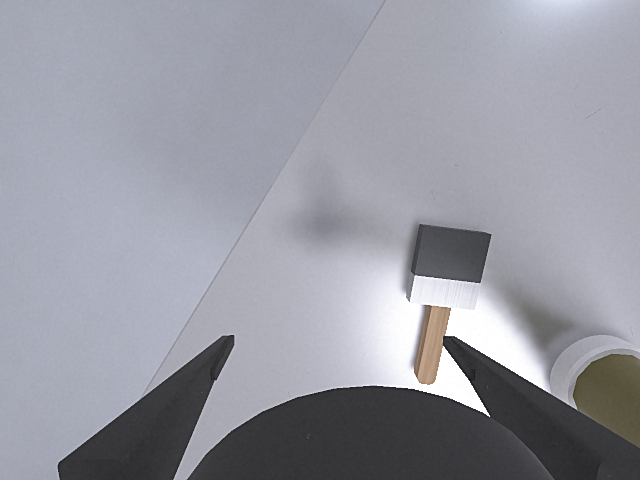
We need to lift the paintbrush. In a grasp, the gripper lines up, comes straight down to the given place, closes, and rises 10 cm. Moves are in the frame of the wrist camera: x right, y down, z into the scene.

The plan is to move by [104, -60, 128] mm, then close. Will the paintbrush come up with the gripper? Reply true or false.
false
